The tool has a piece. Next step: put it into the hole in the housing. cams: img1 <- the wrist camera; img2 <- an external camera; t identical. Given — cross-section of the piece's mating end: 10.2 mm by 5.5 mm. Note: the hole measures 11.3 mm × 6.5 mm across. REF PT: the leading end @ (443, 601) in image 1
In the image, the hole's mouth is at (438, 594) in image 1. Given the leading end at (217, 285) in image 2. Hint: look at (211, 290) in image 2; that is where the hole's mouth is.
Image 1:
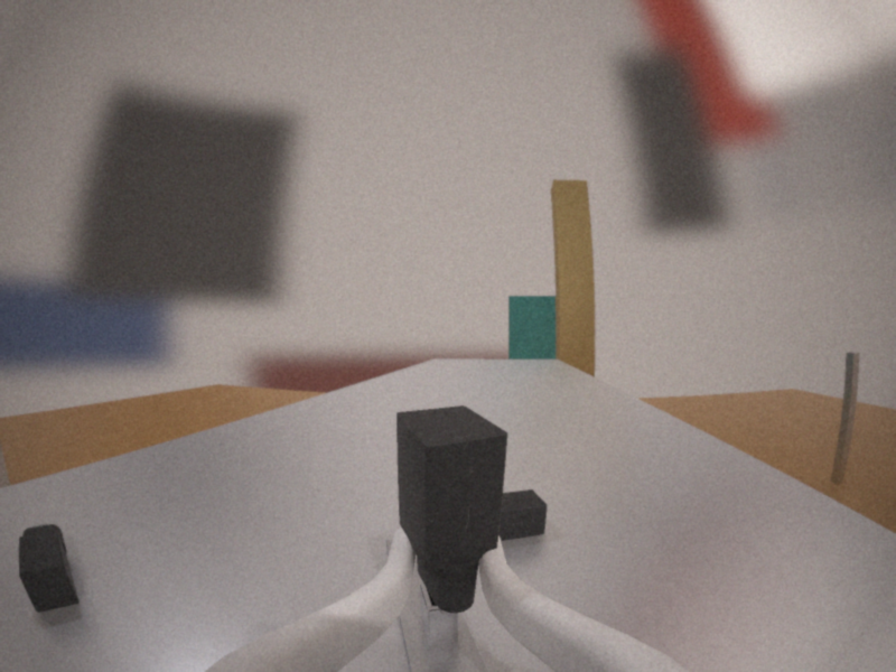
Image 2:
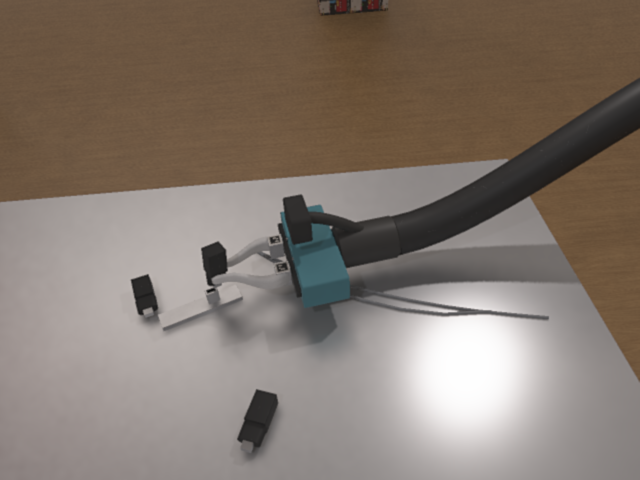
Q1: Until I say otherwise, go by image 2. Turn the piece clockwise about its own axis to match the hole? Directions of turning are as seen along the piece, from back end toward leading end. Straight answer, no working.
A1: Yes

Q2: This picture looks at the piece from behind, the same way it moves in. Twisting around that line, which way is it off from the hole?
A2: Counterclockwise.

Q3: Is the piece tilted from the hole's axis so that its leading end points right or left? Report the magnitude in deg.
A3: Left, 7 deg

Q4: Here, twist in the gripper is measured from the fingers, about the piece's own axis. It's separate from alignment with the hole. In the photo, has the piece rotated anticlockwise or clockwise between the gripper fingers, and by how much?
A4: It has rotated 23° anticlockwise between the fingers.

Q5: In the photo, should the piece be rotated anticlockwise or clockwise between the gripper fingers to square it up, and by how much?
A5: It should be rotated 23° clockwise between the fingers.

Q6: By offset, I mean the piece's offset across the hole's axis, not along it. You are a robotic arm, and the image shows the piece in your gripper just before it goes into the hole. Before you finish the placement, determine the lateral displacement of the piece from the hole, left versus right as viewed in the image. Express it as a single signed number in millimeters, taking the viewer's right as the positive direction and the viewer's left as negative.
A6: +8 mm

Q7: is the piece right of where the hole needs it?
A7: yes
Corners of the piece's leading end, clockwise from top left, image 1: (429, 593), (445, 589), (458, 609), (442, 614)
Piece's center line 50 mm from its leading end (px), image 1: (447, 455)
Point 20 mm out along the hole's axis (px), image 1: (438, 545)
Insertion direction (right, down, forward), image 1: [0.00, 1.00, 0.00]
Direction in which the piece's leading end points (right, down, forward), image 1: [-0.02, 0.99, 0.11]
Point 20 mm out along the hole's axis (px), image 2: (207, 279)
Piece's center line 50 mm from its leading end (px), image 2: (214, 254)
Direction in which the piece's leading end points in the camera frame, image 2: [-0.06, 0.76, 0.65]
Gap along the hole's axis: 4 mm
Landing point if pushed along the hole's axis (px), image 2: (217, 287)
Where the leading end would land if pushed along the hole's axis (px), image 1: (443, 611)
